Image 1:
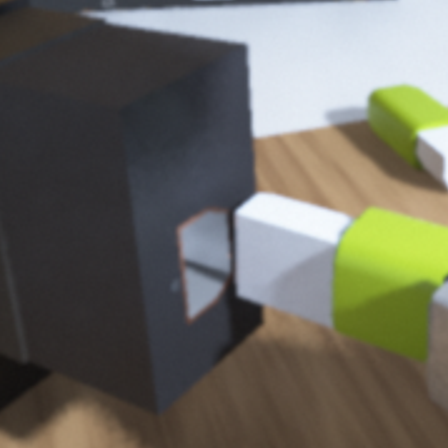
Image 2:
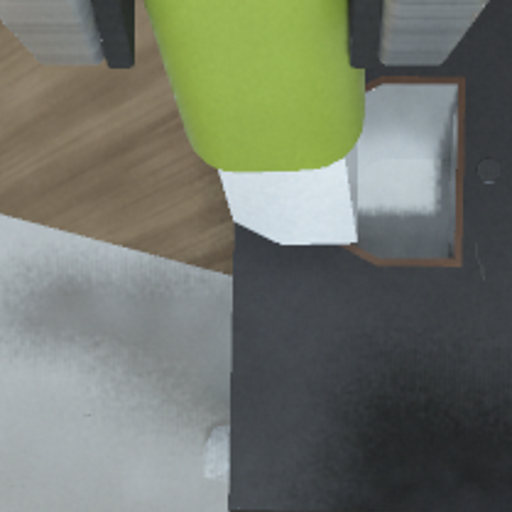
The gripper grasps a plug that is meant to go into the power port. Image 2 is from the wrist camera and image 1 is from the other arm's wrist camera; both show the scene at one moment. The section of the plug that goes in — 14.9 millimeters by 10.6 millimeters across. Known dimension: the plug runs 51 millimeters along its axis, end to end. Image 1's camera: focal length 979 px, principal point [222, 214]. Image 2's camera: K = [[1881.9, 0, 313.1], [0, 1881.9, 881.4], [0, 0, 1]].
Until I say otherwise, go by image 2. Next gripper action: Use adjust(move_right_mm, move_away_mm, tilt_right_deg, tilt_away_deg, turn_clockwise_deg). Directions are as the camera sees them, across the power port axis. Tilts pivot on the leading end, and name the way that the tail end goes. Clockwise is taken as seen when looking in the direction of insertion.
adjust(8.4, -0.3, 3, -4, 1)
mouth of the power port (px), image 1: [207, 259]
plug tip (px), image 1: [253, 238]
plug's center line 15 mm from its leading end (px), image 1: [341, 265]
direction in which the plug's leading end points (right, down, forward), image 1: [-0.84, -0.26, 0.48]
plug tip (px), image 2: [295, 161]
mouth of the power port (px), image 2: [393, 171]
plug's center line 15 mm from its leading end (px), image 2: [278, 74]
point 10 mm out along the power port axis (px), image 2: [394, 124]
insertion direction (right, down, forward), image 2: [0.03, 0.00, 1.00]
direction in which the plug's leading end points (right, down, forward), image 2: [0.08, 0.07, 0.99]
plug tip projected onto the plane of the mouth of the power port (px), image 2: [297, 173]
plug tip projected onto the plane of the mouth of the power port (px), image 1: [239, 234]
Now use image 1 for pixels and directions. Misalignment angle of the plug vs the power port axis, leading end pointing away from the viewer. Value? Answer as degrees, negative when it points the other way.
-4
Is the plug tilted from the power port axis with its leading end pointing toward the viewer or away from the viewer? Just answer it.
toward
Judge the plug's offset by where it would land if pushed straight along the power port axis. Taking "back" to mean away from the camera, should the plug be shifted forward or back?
forward
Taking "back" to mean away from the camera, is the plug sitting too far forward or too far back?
too far back
